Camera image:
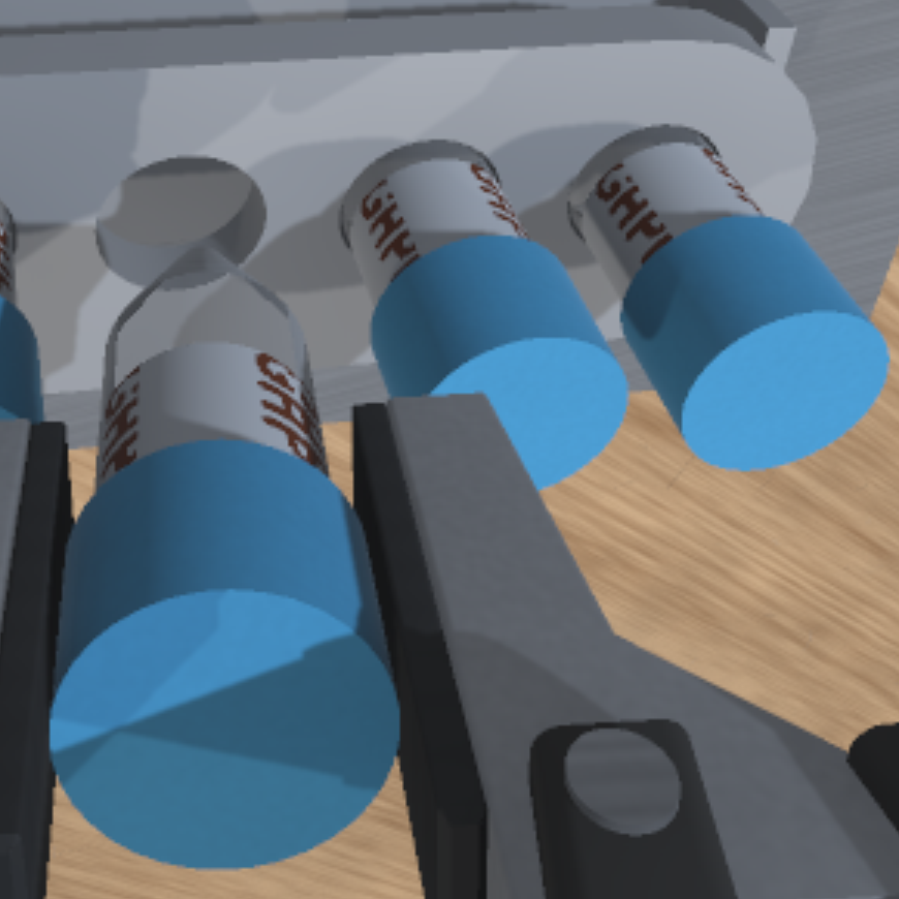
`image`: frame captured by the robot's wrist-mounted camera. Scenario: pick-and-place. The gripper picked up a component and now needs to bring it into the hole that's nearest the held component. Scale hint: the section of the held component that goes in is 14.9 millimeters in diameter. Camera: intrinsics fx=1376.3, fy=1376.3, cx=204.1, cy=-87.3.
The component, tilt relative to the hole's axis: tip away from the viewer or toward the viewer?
away
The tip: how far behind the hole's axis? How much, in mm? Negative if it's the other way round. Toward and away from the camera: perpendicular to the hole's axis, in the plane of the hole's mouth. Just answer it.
-5.3
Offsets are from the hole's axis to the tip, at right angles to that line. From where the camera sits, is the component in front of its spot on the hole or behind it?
in front
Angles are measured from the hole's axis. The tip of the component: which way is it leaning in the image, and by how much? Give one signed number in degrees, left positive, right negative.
-6°
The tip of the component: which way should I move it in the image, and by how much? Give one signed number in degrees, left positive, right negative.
6°
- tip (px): (201, 266)
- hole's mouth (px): (181, 225)
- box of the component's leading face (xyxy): [178, 246, 223, 286]
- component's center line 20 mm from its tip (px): (208, 418)
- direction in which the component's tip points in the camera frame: [-0.03, -0.28, 0.96]
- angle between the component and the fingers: 0 deg
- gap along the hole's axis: 11.3 mm
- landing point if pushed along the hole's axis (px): (180, 179)
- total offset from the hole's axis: 5.4 mm
